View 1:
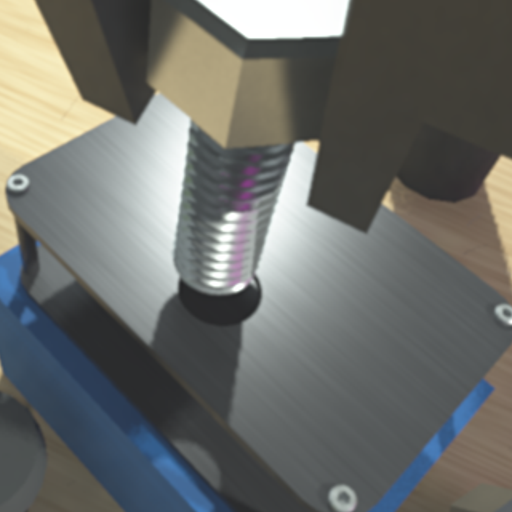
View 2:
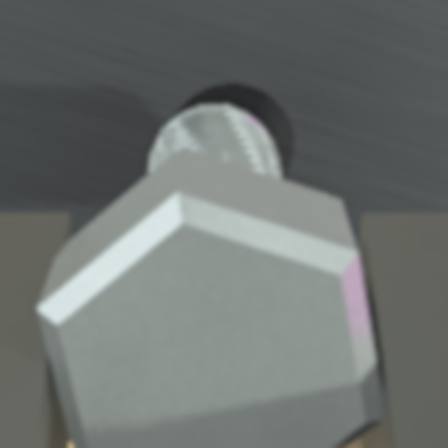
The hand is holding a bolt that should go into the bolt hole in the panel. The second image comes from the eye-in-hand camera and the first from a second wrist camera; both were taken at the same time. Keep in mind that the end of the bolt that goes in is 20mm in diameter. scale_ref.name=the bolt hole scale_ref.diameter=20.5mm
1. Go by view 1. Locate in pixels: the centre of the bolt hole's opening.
[220, 289]
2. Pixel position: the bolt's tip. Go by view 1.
[214, 260]
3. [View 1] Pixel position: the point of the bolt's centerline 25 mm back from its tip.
[231, 185]
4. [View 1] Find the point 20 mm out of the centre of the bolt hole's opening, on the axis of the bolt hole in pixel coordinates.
[232, 237]
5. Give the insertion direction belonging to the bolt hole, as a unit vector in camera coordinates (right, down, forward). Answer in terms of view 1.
[-0.14, 0.57, 0.81]
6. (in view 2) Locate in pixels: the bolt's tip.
[214, 165]
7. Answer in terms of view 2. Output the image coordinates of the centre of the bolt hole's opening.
[231, 145]
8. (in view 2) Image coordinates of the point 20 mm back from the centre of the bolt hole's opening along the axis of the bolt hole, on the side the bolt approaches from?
[233, 183]
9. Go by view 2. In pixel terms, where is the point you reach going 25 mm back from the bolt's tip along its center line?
[214, 220]
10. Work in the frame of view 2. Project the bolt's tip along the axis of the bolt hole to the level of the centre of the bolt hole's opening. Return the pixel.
[214, 147]
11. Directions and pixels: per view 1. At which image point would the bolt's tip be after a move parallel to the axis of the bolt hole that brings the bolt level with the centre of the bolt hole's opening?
[209, 285]
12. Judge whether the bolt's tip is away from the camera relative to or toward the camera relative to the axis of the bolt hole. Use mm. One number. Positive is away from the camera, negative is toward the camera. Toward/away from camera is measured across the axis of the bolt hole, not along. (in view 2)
+0.3
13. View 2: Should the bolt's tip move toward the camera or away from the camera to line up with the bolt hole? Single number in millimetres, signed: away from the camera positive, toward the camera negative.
-0.3
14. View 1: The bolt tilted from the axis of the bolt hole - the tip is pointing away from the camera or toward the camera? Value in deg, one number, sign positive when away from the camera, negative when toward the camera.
0
